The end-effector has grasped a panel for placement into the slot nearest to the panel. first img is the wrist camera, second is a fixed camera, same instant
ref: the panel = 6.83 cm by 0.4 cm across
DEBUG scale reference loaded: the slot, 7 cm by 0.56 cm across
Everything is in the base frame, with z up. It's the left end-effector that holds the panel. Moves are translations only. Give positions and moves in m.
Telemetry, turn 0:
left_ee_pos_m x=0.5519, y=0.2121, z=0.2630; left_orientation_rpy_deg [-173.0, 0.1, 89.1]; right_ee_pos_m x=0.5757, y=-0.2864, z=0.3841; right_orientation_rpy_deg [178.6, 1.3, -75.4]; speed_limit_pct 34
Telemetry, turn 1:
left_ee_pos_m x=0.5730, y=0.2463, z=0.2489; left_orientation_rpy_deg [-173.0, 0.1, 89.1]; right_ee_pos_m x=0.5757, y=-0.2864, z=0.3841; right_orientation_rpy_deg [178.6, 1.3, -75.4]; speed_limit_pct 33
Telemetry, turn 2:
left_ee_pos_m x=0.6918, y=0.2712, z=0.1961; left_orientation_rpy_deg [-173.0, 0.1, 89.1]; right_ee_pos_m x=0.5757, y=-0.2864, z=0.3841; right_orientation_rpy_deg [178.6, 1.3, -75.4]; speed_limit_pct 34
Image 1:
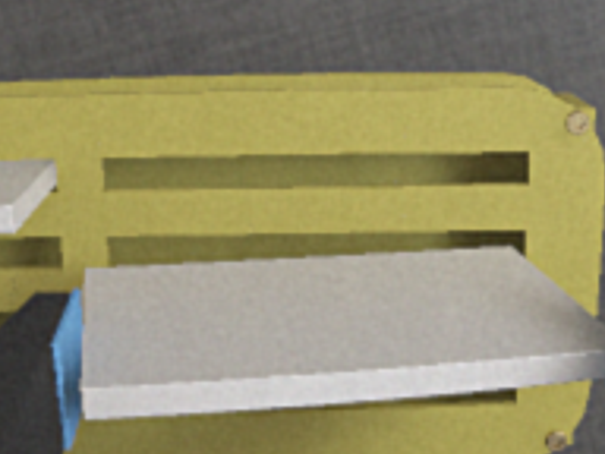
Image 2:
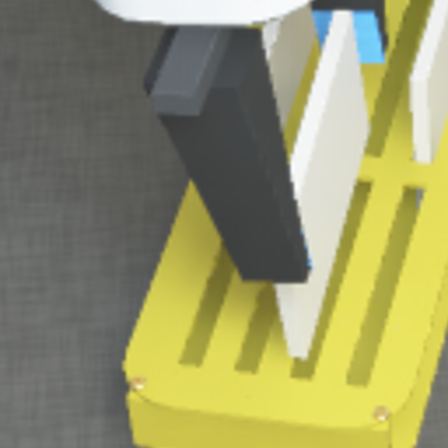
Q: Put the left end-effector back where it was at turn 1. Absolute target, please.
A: x=0.5730, y=0.2463, z=0.2489

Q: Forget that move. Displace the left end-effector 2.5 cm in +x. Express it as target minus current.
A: x=0.0250, y=0.0000, z=0.0000

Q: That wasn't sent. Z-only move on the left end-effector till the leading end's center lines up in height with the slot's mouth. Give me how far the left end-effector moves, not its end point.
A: x=0.0000, y=0.0000, z=-0.0092
